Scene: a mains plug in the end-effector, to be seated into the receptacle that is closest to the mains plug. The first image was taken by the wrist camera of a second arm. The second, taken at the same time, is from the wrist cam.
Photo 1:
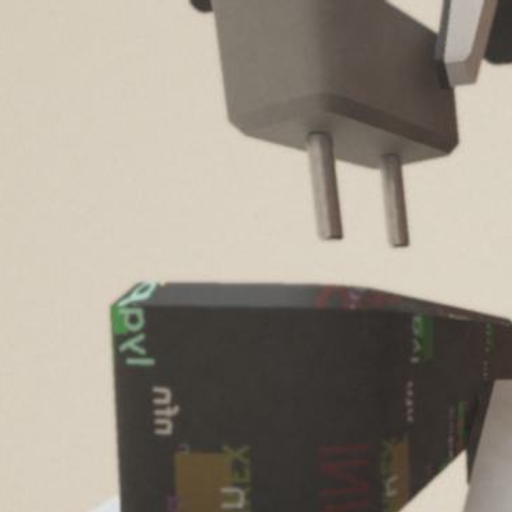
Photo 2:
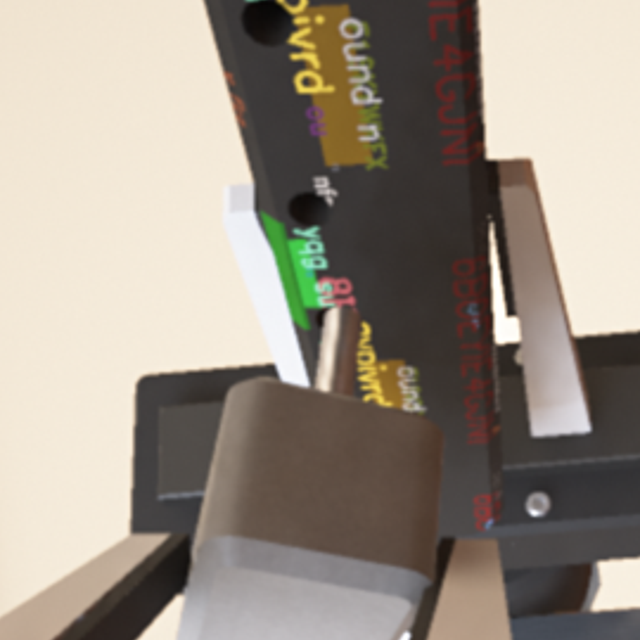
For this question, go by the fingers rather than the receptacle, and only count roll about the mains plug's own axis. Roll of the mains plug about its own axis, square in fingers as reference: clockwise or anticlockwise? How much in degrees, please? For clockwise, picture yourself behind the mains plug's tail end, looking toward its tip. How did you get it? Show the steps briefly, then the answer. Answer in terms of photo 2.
Across its tip, its midline runs from (312, 359) to (344, 367)
Square in the fingers, that would run from (312, 363) to (344, 363)
So it's rolled about 21° clockwise
Final answer: clockwise, 21°

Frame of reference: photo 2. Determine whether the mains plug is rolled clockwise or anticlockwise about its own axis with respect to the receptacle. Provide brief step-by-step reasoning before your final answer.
Across its tip, its midline runs from (312, 359) to (344, 367)
Matched to the receptacle, that would run from (312, 363) to (344, 363)
So it's rolled about 21° clockwise
Final answer: clockwise

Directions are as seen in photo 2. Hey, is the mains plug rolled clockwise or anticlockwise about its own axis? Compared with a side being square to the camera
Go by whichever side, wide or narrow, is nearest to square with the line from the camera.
clockwise

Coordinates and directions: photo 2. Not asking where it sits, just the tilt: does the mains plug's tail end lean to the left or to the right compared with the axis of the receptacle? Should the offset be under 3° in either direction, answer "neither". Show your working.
Tip at (328, 363)
30 mm back along its center line: (299, 571)
If it were straight, that would be at (322, 566)
The difference has a component of 22.6 px to the left
At about 9.0 px/mm, that's 22.6 / 9.0 = 2.5 mm
Its tail end leans asin(2.5 / 30) = 5° that way, so its tip points to the right
Final answer: left

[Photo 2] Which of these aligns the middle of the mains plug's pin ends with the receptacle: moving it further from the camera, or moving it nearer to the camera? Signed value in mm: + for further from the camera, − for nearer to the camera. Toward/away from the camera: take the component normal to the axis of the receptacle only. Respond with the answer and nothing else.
-4.9

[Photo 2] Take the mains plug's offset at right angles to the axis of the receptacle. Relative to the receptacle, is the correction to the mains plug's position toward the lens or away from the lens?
Toward the lens

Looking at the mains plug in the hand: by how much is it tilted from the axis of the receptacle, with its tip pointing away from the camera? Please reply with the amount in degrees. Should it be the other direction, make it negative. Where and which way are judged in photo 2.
-3

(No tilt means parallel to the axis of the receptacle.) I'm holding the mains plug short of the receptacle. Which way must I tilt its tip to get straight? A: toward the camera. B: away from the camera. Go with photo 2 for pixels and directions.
B

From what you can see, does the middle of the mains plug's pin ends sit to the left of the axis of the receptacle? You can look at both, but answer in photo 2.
no

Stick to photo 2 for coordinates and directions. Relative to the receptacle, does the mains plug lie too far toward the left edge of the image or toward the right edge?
It lies too far toward the right edge.
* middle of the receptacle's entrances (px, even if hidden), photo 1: (376, 309)
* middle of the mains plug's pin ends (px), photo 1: (367, 244)
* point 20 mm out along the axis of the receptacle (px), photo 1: (375, 203)
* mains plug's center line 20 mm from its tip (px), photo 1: (355, 132)
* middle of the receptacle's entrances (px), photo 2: (323, 268)
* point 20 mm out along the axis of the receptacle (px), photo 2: (319, 389)
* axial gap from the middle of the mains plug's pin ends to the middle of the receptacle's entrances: 11.6 mm
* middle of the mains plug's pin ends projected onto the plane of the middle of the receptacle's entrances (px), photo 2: (330, 296)
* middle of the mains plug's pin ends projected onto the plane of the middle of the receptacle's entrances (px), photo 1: (368, 308)

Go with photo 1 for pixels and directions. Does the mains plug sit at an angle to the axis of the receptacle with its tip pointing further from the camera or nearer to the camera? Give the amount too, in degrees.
0°
